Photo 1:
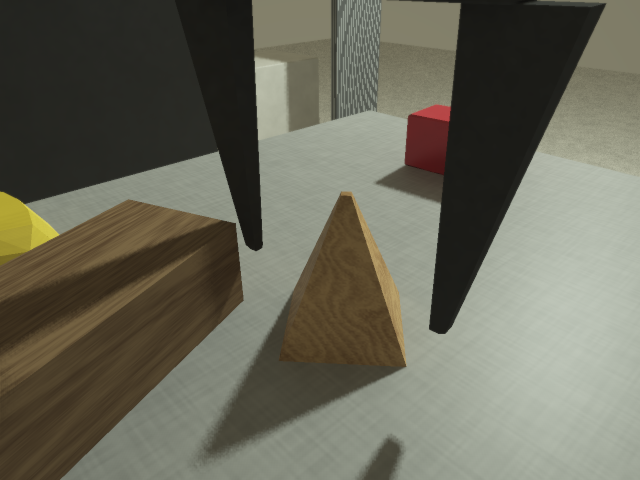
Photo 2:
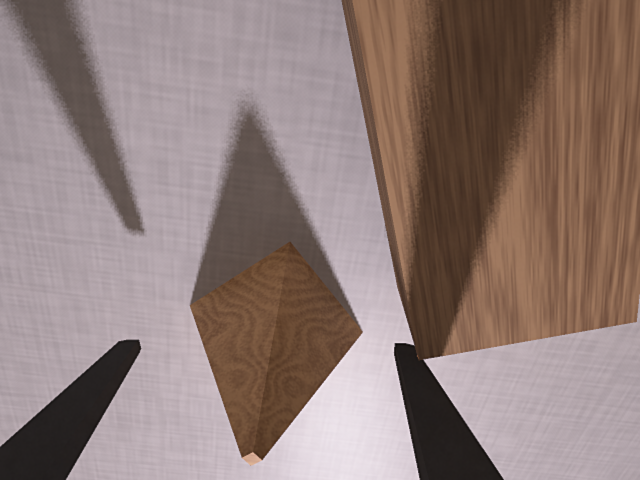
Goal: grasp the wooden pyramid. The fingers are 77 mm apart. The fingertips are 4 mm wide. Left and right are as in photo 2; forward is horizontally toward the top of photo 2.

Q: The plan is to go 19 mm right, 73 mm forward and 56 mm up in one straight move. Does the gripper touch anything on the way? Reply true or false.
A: true
